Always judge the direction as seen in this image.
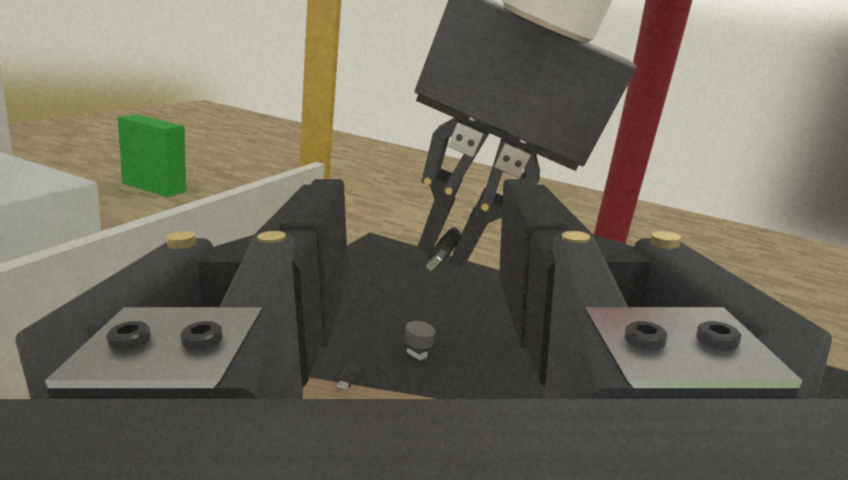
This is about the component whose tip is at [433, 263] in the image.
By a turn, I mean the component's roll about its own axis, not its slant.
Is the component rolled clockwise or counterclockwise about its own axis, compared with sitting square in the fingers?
Clockwise

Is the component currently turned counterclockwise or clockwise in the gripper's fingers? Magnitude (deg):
18° clockwise
